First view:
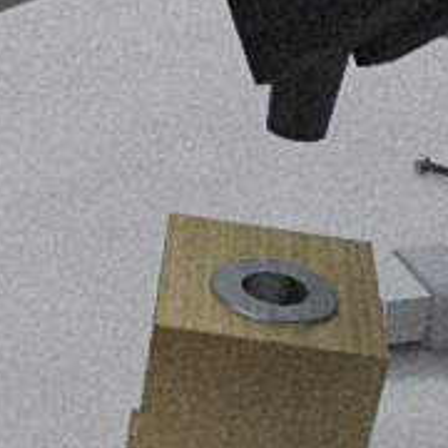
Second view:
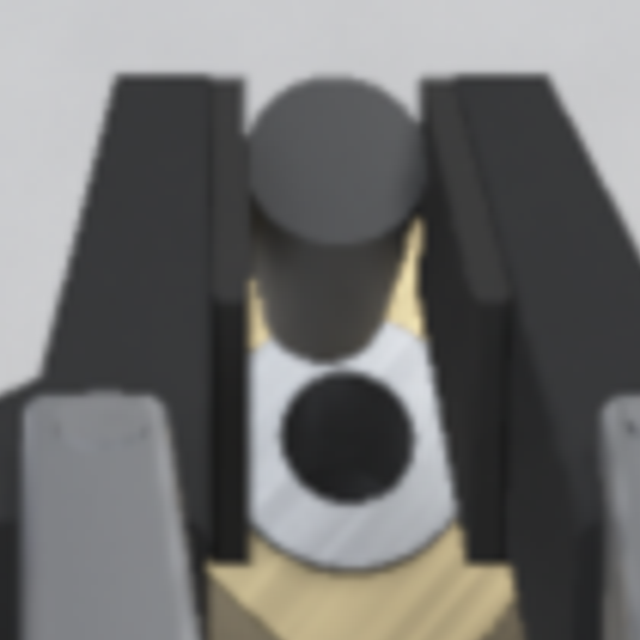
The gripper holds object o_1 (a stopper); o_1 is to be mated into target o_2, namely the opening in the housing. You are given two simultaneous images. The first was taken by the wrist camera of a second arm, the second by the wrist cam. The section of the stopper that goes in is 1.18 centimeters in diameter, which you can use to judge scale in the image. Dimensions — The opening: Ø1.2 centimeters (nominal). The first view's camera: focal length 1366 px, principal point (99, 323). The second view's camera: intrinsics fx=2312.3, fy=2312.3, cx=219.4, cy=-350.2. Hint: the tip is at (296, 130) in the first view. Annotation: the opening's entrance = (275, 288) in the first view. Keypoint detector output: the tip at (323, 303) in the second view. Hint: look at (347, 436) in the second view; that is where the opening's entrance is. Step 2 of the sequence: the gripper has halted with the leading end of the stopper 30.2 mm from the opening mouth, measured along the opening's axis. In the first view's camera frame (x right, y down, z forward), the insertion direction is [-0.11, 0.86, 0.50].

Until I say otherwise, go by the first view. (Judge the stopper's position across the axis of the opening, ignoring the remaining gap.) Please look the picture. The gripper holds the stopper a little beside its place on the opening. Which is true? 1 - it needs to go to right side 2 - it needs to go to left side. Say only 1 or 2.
1
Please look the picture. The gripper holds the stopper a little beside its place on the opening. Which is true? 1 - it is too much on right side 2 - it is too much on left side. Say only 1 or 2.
2
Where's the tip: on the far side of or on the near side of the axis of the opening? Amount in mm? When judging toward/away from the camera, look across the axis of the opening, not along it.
2.6 mm to the near side
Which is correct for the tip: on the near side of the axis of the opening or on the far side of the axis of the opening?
near side
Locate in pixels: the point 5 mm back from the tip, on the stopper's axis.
(301, 101)
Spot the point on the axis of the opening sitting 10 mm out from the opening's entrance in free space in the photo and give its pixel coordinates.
(285, 237)
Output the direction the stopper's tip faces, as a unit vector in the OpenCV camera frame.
[-0.11, 0.86, 0.50]
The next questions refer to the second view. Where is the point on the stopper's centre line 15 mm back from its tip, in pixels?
(330, 220)
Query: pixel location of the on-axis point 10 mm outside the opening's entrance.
(352, 394)
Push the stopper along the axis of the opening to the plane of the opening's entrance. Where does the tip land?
(311, 440)
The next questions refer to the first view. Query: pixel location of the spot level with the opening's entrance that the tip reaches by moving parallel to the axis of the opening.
(263, 293)
